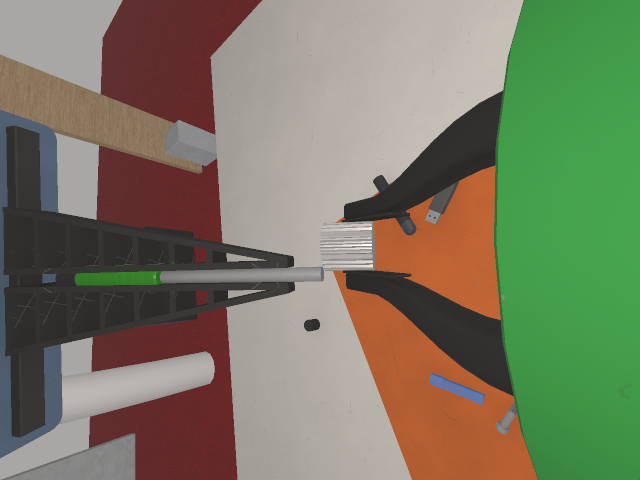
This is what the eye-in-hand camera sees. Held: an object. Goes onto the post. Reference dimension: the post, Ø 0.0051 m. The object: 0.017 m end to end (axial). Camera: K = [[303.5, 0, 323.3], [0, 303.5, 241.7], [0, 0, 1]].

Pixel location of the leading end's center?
[325, 246]

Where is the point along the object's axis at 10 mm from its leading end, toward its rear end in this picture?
[353, 246]

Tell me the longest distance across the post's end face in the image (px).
15

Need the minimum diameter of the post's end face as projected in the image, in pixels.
3

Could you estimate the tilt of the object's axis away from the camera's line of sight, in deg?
77

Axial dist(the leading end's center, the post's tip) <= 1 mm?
Yes

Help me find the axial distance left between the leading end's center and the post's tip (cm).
0.03

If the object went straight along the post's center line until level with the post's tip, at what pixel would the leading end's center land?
[324, 246]

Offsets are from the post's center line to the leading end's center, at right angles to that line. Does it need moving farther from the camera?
No.

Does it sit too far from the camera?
Yes.

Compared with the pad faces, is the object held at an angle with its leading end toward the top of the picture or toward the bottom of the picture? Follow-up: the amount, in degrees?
0 degrees

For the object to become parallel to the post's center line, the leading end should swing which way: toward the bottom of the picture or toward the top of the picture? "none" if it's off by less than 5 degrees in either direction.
none
